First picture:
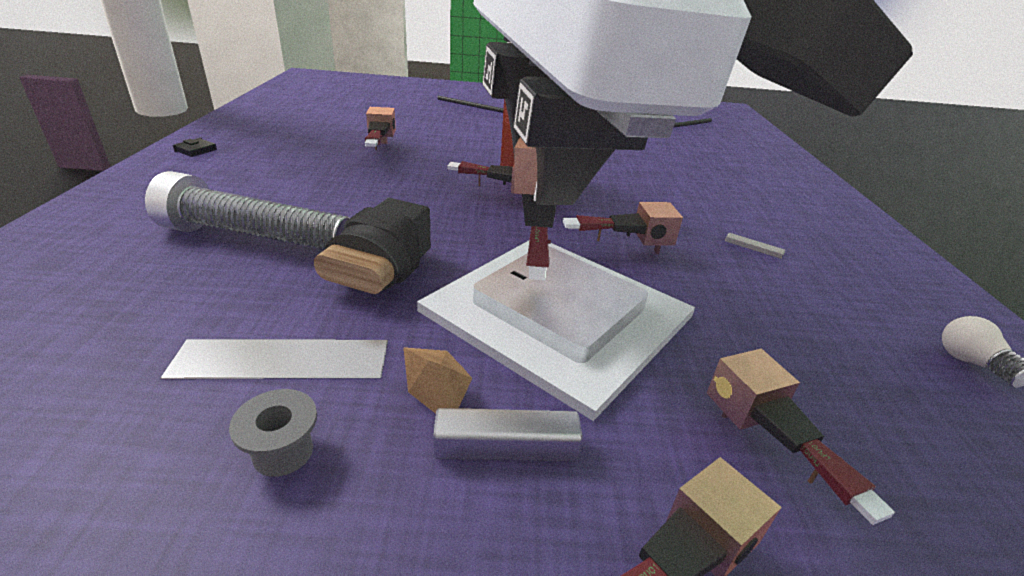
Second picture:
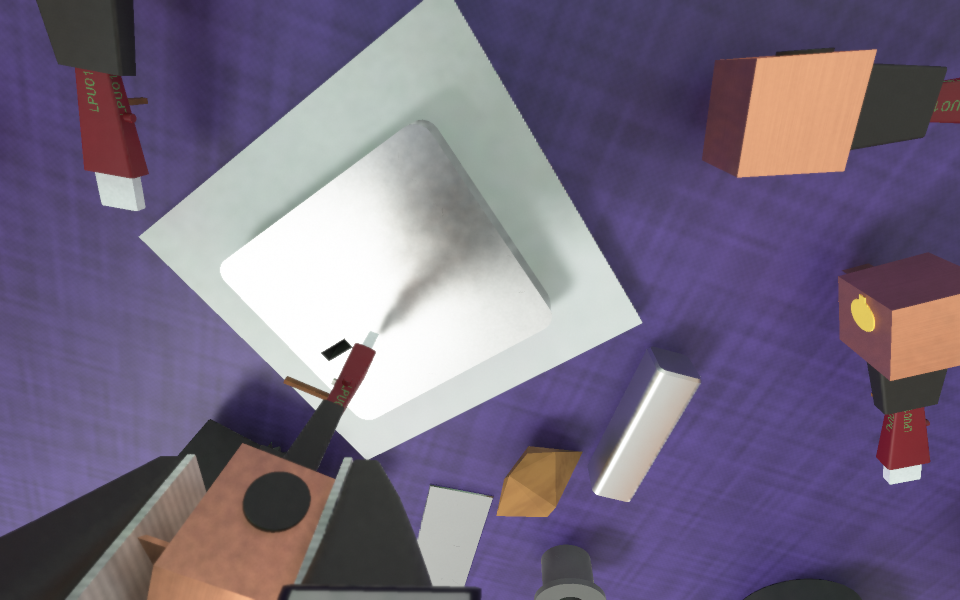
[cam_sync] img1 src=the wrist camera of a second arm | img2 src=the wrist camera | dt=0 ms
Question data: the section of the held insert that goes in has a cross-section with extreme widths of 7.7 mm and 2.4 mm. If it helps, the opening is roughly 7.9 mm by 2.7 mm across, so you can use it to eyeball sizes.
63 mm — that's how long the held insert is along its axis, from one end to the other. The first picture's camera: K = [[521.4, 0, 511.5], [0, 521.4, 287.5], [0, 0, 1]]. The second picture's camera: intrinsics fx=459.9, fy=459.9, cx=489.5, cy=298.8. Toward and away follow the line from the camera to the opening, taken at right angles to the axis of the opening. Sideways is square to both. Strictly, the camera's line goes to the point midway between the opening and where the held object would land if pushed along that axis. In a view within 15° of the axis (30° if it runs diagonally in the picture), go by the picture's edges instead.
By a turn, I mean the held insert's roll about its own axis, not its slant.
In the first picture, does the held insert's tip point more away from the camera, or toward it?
away
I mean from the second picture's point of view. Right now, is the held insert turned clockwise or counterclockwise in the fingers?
clockwise
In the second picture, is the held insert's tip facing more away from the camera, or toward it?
away
